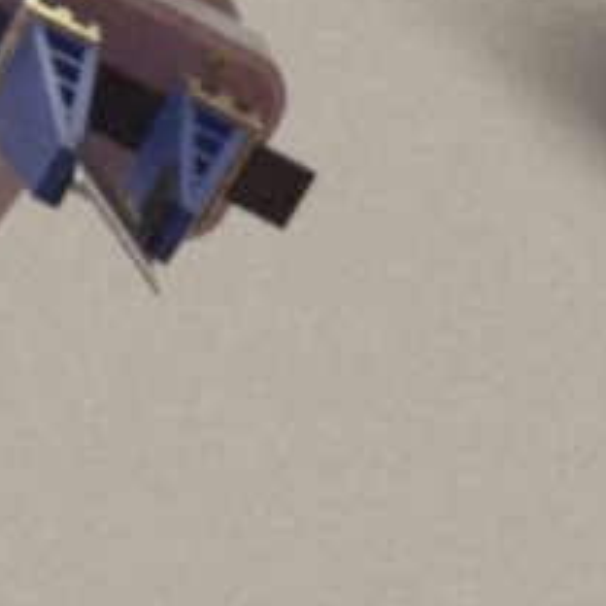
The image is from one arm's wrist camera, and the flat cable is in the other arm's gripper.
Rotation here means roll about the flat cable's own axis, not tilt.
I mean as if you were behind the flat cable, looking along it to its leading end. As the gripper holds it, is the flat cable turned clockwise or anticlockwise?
Anticlockwise

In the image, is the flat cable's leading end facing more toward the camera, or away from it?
Toward

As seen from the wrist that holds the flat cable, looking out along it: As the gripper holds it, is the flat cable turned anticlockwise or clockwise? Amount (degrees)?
Anticlockwise, 29 deg

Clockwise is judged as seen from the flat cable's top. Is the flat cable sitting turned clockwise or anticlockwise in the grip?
Anticlockwise

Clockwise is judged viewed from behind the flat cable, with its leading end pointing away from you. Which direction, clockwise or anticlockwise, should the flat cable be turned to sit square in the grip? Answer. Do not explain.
Clockwise
